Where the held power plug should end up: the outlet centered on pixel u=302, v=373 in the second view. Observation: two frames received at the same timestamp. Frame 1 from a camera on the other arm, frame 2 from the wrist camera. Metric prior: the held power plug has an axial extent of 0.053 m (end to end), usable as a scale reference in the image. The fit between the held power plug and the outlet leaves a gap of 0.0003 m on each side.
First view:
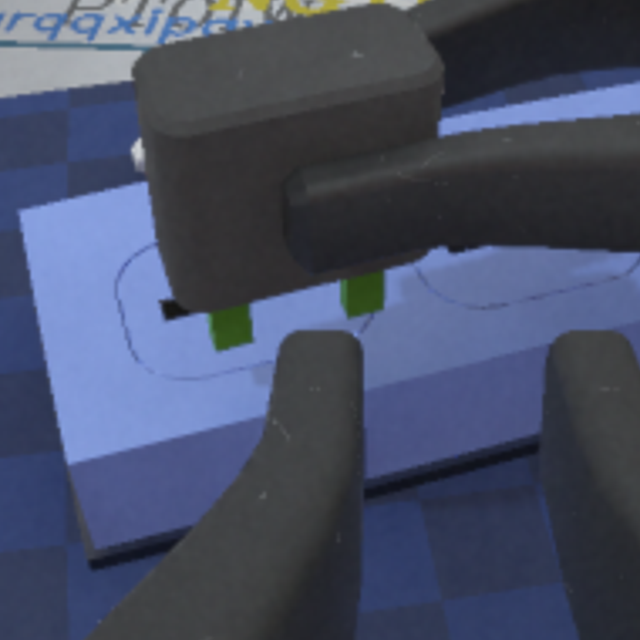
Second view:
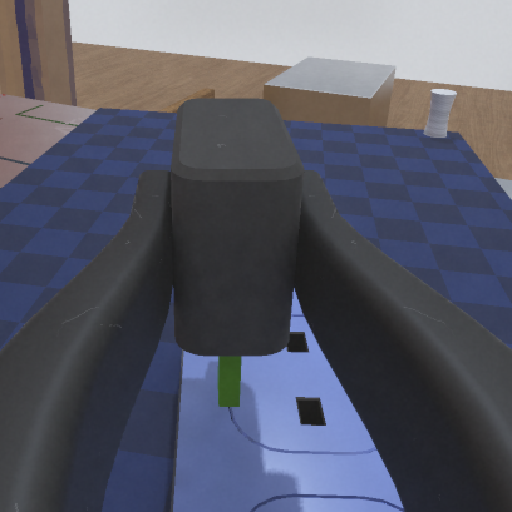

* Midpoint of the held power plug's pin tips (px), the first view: [297, 324]
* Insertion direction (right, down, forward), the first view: [-0.01, 0.65, 0.76]
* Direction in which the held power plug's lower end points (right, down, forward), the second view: [0.00, 0.91, 0.42]
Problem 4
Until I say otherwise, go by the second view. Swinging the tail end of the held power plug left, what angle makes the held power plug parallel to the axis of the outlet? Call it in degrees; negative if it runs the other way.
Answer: -0.8
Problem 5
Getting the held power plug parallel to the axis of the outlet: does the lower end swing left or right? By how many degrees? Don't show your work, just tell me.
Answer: Left, 0.8°
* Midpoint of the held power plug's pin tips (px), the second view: [225, 357]
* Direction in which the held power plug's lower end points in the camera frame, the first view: [-0.02, 0.64, 0.77]
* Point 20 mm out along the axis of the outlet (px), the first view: [234, 206]
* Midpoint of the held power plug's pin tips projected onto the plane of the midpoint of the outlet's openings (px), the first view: [299, 359]
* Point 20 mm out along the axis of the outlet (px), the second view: [311, 302]
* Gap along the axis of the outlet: 9 mm
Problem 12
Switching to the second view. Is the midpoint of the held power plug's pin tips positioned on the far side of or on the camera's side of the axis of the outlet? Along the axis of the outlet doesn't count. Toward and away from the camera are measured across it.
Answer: Camera's side
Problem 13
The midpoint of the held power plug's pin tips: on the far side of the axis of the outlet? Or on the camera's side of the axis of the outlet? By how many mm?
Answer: Camera's side, 8 mm
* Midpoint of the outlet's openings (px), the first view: [243, 291]
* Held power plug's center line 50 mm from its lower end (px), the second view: [231, 140]
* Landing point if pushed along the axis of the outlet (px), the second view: [224, 387]
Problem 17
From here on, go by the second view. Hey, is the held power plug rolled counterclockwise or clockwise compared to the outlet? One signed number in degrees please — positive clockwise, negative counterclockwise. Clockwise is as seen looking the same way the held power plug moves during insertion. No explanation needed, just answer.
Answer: -1.3
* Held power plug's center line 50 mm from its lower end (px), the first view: [287, 73]
